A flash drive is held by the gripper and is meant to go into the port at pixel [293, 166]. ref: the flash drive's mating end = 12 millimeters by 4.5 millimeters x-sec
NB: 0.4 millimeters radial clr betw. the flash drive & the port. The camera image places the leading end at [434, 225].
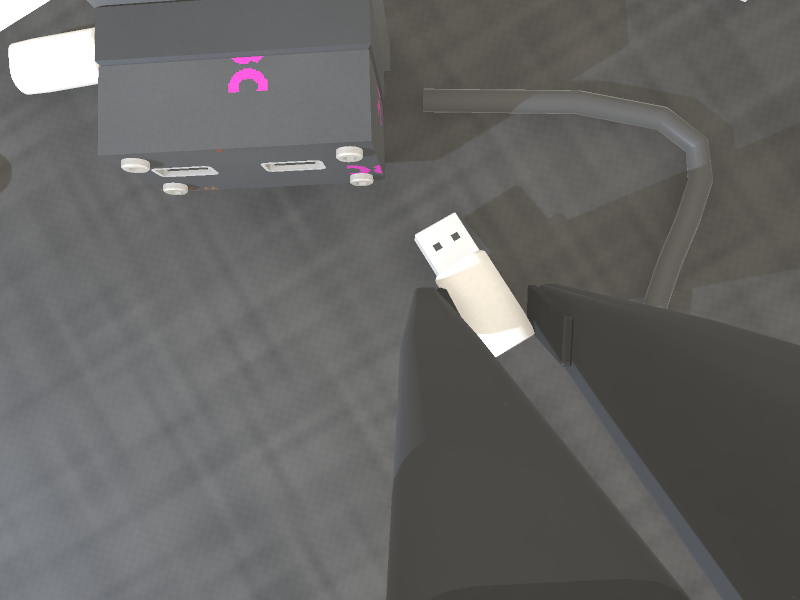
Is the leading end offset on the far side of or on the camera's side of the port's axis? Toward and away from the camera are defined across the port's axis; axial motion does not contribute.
far side

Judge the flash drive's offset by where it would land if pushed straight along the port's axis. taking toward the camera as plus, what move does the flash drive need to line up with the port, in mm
+12.4 mm

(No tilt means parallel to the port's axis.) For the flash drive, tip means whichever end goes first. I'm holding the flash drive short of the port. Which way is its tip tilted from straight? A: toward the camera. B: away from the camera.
B

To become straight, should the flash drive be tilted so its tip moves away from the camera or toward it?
It should be tilted so its tip moves toward the camera.

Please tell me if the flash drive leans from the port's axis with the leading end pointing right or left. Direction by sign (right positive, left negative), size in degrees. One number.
-28.3

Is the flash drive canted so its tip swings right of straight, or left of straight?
Left

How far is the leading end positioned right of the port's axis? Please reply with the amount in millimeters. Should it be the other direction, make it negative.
34.0

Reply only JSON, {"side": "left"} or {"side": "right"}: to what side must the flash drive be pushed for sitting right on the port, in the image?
{"side": "left"}

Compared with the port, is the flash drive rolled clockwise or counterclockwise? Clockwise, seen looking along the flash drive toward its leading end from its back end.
clockwise

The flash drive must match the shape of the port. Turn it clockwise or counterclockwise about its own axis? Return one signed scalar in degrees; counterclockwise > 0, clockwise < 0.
5.9
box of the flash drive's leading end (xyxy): [414, 211, 455, 240]
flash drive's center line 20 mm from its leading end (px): [475, 291]
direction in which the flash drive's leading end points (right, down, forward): [-0.51, -0.84, 0.18]
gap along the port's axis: 12.5 mm
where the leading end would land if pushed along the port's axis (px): [432, 178]
